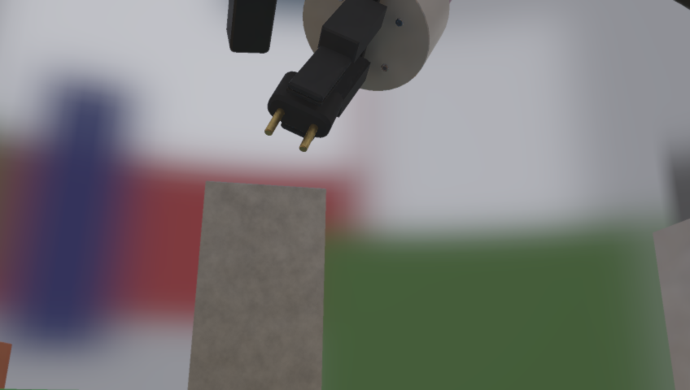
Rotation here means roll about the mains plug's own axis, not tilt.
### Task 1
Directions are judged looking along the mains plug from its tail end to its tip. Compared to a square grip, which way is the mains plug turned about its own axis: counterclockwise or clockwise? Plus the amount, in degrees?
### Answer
7 degrees counterclockwise
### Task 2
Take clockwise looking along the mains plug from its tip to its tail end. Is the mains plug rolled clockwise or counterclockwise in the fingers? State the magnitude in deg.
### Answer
7 degrees clockwise
